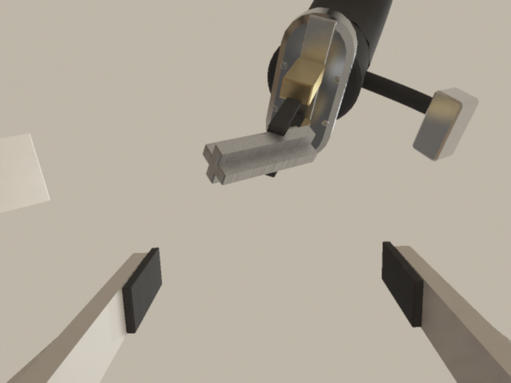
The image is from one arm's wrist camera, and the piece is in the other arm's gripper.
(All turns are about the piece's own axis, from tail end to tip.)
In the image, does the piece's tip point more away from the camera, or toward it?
Toward
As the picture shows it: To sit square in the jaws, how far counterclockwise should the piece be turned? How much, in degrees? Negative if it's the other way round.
14
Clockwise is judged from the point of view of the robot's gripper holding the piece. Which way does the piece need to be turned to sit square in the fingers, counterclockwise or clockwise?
Clockwise
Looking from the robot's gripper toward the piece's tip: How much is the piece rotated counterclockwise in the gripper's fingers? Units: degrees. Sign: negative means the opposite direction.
14
